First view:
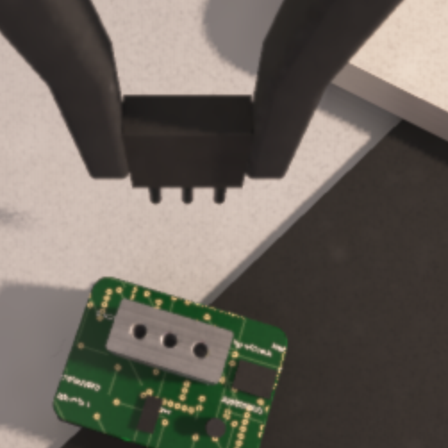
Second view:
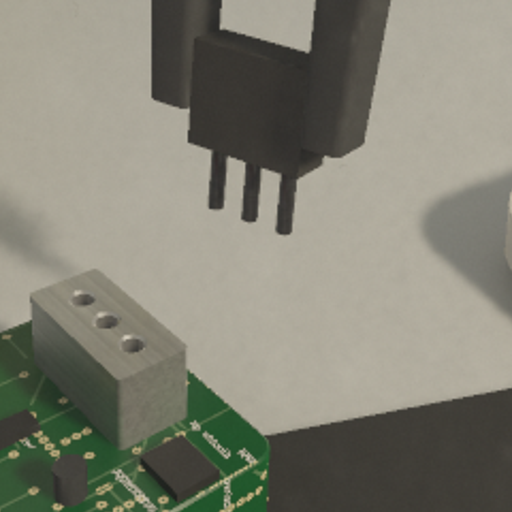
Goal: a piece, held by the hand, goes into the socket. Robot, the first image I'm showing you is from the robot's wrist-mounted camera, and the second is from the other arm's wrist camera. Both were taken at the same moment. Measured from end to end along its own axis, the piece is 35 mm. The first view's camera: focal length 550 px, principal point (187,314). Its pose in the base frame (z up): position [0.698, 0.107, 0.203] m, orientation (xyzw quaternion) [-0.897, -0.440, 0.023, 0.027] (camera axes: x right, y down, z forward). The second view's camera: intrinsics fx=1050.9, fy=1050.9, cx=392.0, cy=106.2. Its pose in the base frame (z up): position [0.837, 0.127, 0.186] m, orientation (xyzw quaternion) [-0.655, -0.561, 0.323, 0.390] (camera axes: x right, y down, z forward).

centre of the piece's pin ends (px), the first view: (187,198)
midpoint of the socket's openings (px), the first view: (169,340)
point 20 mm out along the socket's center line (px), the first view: (168,329)
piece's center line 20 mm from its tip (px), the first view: (187,156)
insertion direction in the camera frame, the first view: [-0.01, 0.17, 0.99]
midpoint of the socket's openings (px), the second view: (106,320)
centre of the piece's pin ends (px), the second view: (249,218)
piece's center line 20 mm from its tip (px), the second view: (257,123)
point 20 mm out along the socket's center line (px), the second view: (103,219)
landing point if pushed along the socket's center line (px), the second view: (248,237)
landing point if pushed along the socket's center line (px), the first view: (187,204)
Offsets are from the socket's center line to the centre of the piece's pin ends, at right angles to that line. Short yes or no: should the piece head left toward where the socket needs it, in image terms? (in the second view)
Yes
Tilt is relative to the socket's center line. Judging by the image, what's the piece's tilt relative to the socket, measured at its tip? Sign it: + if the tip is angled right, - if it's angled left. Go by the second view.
-3°
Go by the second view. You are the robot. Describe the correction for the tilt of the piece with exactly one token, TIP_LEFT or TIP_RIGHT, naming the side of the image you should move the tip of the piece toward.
TIP_RIGHT
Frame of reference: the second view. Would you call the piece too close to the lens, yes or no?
No
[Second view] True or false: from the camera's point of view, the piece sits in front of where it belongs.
False
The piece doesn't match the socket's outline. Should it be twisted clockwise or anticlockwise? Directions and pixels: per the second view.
clockwise
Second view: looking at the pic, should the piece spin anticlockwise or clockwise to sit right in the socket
clockwise
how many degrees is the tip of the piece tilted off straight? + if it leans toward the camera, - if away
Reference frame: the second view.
+5°
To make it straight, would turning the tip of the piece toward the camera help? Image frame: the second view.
No
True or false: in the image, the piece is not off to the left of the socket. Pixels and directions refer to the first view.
True
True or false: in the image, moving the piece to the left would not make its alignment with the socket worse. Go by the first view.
True
